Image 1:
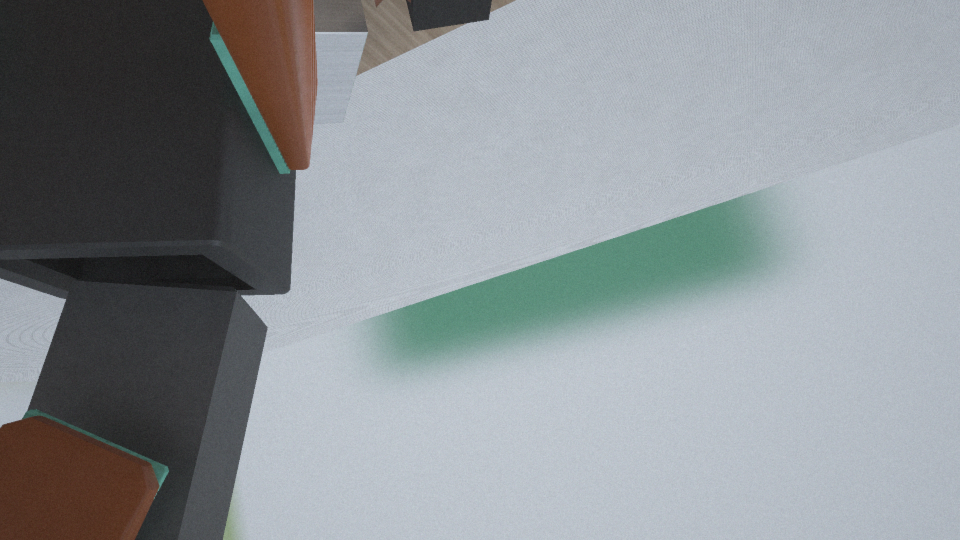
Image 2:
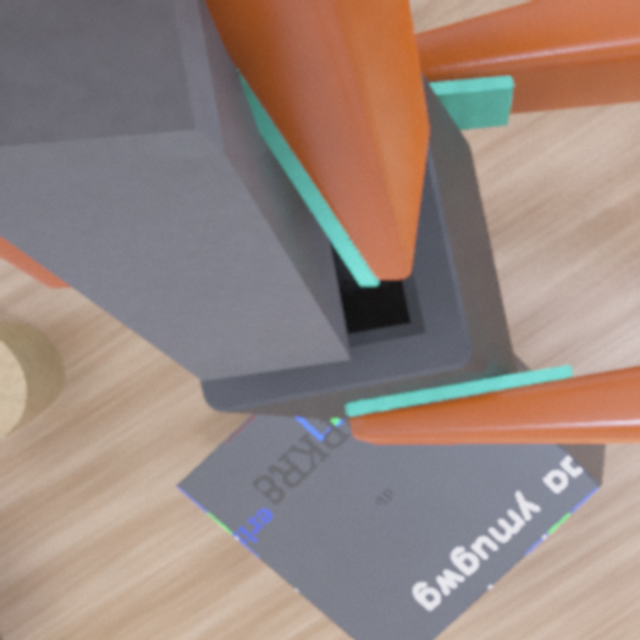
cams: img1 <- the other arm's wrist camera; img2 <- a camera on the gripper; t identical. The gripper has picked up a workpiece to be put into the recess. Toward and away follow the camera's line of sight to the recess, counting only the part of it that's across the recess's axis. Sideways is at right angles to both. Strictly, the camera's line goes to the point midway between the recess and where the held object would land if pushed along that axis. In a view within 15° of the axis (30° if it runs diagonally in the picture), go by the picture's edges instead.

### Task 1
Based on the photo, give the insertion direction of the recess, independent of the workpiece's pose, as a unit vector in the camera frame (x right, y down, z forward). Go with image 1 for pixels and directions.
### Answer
[-0.02, -0.97, 0.25]

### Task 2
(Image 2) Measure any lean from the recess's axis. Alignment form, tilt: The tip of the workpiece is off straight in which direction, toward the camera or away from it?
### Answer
The tip is off straight by 4° away from the camera.

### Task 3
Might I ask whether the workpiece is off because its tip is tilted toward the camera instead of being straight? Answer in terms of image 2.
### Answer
No

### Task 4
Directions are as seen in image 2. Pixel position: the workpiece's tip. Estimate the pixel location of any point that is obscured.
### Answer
(261, 270)

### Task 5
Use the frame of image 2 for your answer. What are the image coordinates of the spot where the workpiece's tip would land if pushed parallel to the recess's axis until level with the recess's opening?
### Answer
(268, 273)

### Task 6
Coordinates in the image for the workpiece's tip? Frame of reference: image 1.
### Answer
(178, 298)

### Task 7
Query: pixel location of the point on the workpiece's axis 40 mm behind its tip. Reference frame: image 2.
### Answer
(111, 62)

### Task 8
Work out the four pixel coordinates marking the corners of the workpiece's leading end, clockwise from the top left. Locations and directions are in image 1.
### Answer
(87, 276), (233, 286), (260, 317), (130, 308)

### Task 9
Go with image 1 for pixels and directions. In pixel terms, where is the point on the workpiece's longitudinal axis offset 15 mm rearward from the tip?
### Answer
(143, 426)

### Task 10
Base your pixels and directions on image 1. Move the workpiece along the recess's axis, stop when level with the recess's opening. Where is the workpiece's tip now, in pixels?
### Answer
(180, 283)

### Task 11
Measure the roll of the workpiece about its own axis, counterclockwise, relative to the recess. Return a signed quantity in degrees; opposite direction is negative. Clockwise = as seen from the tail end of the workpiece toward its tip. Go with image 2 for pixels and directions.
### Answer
-1

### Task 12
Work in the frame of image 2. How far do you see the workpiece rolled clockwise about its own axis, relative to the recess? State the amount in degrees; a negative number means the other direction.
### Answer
1

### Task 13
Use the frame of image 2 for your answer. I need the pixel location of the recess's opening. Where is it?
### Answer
(306, 225)

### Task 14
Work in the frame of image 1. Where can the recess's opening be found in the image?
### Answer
(132, 276)

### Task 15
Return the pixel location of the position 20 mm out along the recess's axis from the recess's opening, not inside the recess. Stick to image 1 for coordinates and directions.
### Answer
(112, 461)

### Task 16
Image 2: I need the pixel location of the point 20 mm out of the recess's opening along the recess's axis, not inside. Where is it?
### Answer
(216, 170)

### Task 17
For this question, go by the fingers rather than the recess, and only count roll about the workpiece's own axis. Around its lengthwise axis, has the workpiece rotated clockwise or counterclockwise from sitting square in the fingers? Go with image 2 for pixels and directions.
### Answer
counterclockwise

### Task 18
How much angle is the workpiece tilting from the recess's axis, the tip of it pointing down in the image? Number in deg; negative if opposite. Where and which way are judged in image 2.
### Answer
10

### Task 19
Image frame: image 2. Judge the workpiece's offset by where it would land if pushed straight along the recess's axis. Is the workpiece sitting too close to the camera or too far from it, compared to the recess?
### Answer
Too far

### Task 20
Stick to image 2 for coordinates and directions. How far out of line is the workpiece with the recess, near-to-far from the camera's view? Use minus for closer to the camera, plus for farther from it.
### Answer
+0.9 mm

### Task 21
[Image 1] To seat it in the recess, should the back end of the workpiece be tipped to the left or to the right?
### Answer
right

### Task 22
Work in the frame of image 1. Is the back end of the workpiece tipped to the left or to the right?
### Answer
left
